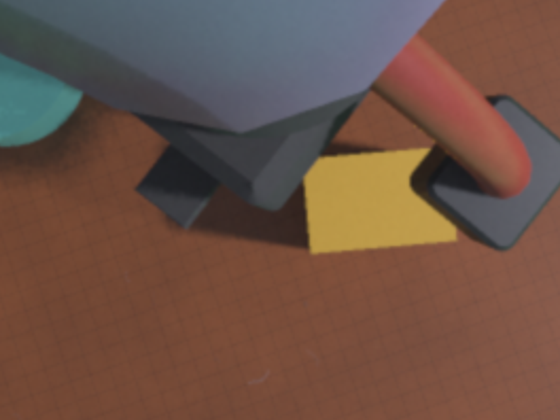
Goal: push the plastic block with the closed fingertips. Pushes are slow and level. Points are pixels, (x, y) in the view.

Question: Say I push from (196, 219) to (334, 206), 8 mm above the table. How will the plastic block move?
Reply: It slides along with almost no turn.
